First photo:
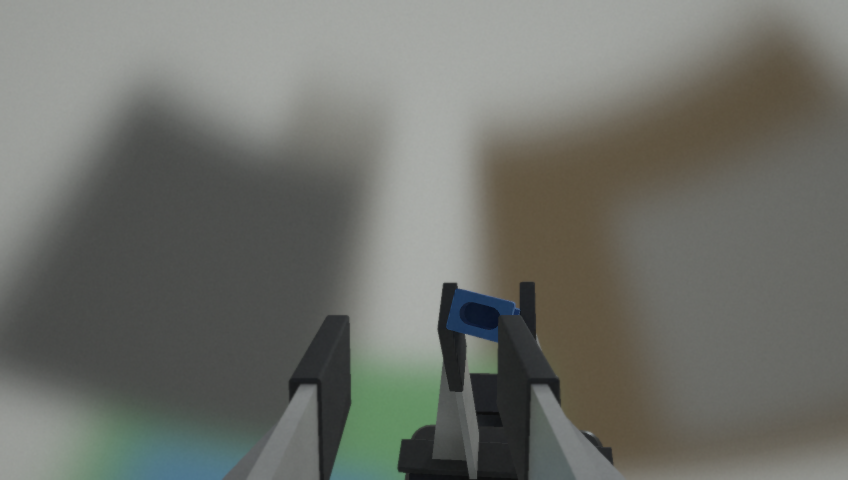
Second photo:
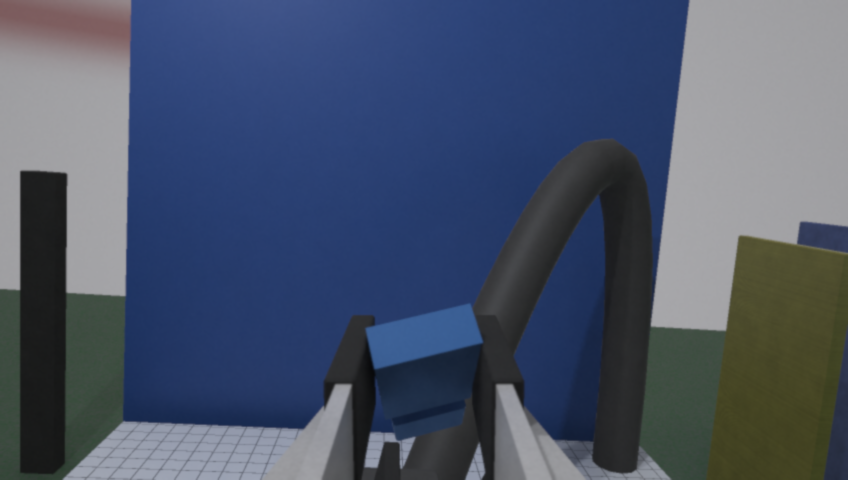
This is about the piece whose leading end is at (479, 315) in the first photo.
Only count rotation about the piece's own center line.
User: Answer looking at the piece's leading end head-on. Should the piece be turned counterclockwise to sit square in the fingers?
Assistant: Yes
